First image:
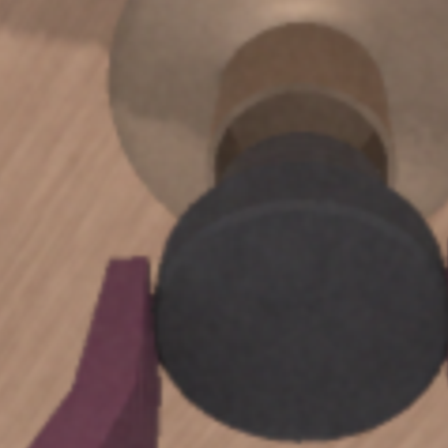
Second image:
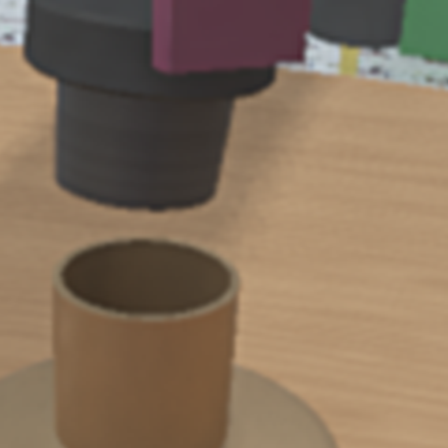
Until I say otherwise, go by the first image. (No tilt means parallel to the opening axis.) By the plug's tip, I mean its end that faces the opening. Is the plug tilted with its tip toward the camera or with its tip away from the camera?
It's tilted 5° with its tip toward the camera.

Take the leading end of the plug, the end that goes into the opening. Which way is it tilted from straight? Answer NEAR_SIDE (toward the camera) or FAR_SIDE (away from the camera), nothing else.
NEAR_SIDE

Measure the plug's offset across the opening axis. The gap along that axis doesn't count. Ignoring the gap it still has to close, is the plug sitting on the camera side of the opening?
Yes
